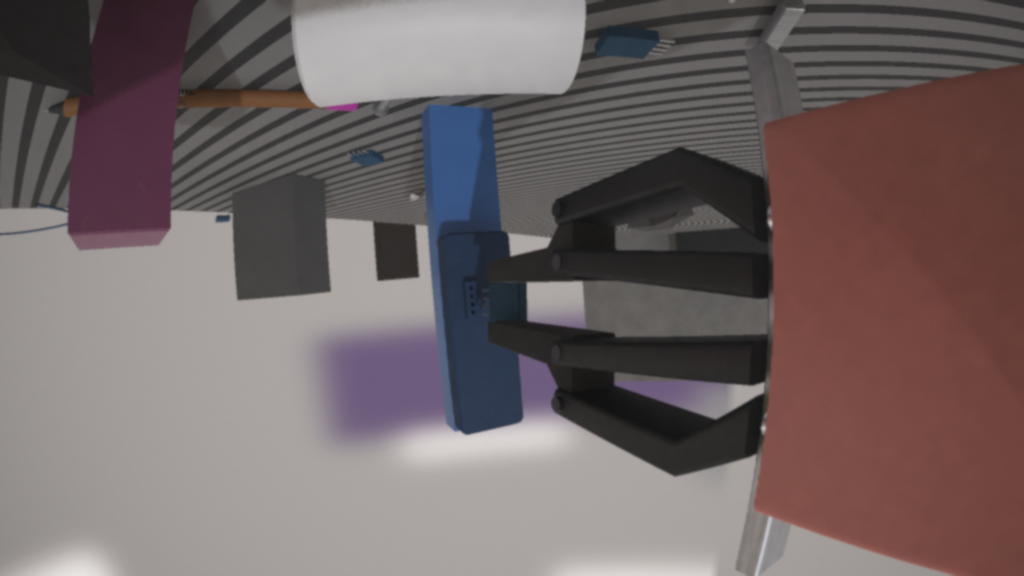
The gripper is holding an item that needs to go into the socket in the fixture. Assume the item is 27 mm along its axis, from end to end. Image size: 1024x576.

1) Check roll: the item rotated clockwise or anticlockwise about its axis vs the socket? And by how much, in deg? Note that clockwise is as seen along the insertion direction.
Clockwise, 5°
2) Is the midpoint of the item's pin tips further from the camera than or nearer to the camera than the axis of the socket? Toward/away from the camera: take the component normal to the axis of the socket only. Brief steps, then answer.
Tip at (483, 302), socket at (472, 300)
Gap along the axis ≈ 0.5 mm
Pushed straight in, it lands at (482, 302)
Its miss has a component of 10.7 px further from the camera
Scale that way ≈ 2.14 px/mm
Offset = 10.7 / 2.14 = 5.0 mm
Answer: Further
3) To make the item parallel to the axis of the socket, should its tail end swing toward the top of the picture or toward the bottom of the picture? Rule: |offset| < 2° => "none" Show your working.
Tip at (483, 302)
20 mm back along its center line: (511, 302)
If it were straight, that would be at (502, 304)
The difference has a component of 3.1 px toward the top of the picture
At about 2.53 px/mm, that's 3.1 / 2.53 = 1.2 mm
Its tail end leans asin(1.2 / 20) = 3° that way, so its tip points toward the bottom of the picture
Answer: Down
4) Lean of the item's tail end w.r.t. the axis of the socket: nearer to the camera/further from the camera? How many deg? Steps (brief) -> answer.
If it were straight, the item would be seen about 22° from end-on
It's seen about 35° from end-on
Its tail end leans 35 - 22 = 13° further from the camera, so its tip points nearer to the camera
Answer: Further, 13°
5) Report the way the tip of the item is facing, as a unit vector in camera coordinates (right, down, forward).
[-0.62, 0.04, 0.78]
